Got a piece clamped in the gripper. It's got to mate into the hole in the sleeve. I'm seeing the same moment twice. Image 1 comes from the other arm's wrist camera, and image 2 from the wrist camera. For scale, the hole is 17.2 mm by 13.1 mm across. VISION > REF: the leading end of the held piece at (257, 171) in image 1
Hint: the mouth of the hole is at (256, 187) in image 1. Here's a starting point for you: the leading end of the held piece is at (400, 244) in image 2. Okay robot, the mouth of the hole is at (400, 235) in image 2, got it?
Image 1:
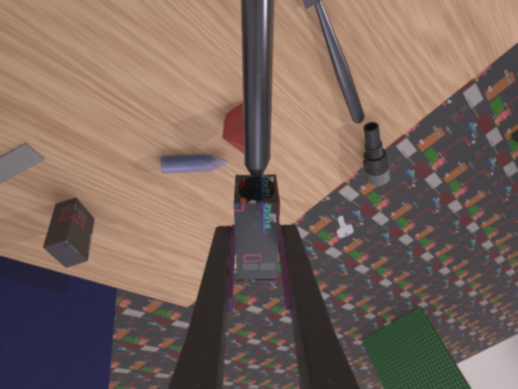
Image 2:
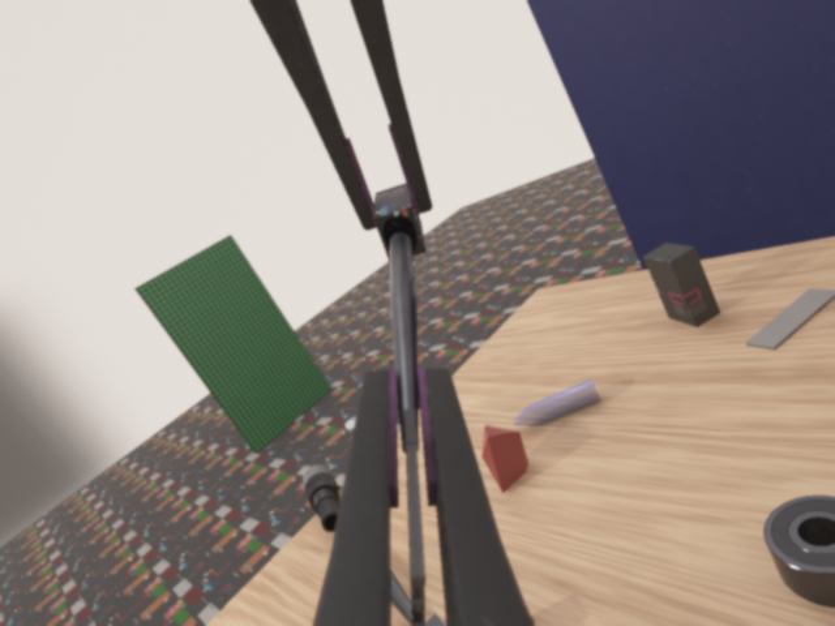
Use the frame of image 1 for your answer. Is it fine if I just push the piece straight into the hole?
No. Twist the piece 17° counterclockwise, as seen from its rear end. Then push it straight in.
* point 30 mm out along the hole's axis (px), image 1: (256, 106)
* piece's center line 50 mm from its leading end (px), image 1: (257, 13)
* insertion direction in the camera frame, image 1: [-0.01, 0.84, 0.54]
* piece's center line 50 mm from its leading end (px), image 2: (403, 301)
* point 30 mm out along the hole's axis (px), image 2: (402, 265)
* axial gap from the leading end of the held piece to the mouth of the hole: 6.3 mm
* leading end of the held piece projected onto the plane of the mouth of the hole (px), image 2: (400, 238)
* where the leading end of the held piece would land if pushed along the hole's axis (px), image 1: (257, 186)
